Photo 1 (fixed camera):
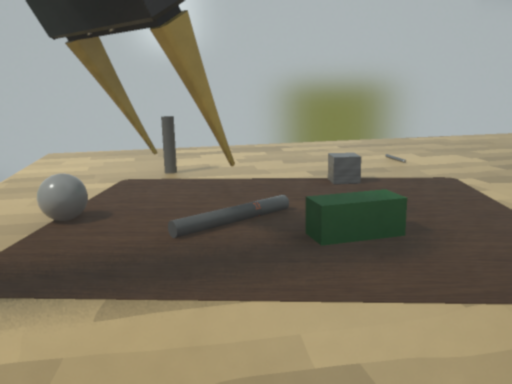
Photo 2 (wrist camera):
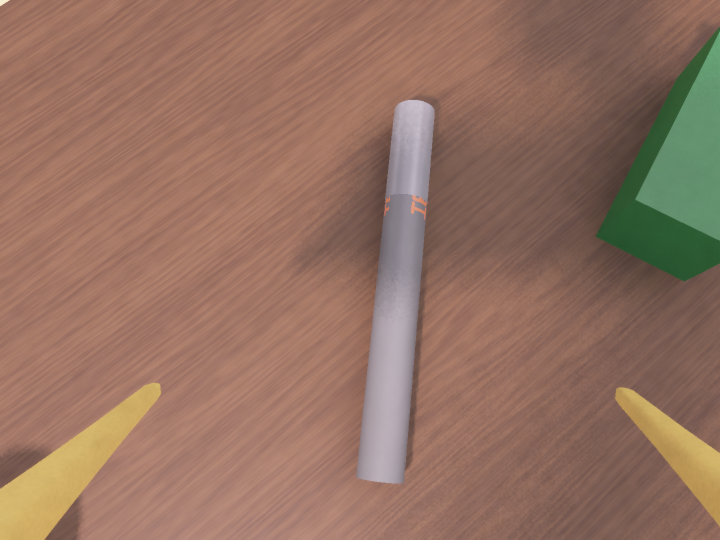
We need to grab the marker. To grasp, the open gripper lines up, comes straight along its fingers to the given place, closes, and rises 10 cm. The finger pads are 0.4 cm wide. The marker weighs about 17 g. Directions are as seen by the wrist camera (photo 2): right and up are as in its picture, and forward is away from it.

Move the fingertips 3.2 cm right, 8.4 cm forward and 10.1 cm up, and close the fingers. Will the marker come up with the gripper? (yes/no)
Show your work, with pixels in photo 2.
Open fingertips: [318, 88] and [597, 84]
Their height above the table: 1.7 cm
Way in: clear.
Between the pads: nothing. They close 0.3 cm to the side of it.
Answer: no
